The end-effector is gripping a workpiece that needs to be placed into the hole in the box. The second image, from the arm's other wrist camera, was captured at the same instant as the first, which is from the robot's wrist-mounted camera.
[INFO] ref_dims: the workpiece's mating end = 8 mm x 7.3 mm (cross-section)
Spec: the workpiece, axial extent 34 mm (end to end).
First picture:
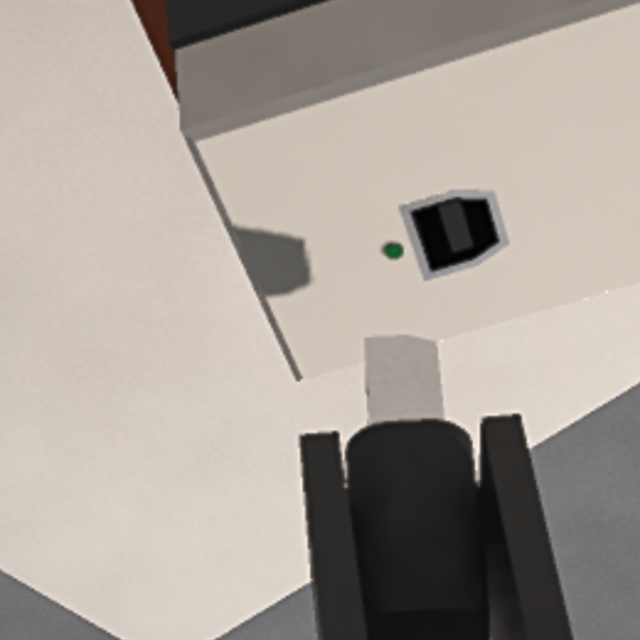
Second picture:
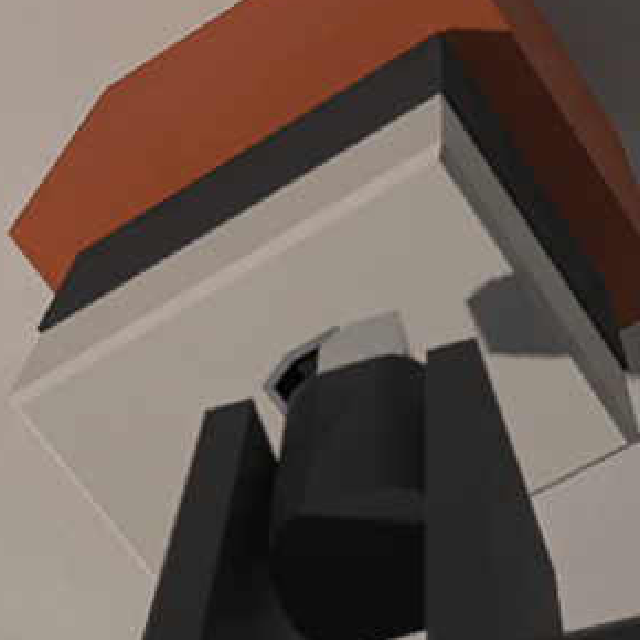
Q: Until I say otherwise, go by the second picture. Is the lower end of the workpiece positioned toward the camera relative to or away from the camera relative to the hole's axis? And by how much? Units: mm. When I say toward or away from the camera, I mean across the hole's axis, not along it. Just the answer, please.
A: 9.3 mm toward
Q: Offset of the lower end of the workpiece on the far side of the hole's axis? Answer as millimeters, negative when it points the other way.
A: -9.3
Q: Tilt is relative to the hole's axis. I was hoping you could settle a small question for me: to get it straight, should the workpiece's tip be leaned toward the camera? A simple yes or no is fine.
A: Yes
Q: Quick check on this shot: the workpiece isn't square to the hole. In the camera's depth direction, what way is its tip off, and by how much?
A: Away from the camera, 6°
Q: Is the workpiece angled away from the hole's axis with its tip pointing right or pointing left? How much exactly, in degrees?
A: 1° left
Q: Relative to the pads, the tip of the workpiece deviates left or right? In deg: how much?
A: 3° left
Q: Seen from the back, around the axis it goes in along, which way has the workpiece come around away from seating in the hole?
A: Clockwise
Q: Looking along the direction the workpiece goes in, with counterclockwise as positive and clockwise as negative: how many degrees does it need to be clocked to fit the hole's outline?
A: 15°
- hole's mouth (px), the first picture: (456, 231)
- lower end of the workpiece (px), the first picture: (400, 360)
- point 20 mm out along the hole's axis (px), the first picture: (486, 364)
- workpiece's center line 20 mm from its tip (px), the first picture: (414, 518)
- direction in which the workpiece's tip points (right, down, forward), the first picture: [-0.06, -0.83, 0.55]
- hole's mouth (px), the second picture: (325, 391)
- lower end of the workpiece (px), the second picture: (371, 363)
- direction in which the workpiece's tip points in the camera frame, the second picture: [0.04, -0.25, 0.97]
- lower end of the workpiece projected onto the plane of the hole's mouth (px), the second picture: (375, 306)
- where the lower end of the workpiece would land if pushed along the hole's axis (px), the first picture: (388, 289)
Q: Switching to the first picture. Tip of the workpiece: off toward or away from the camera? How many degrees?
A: Toward, 4°
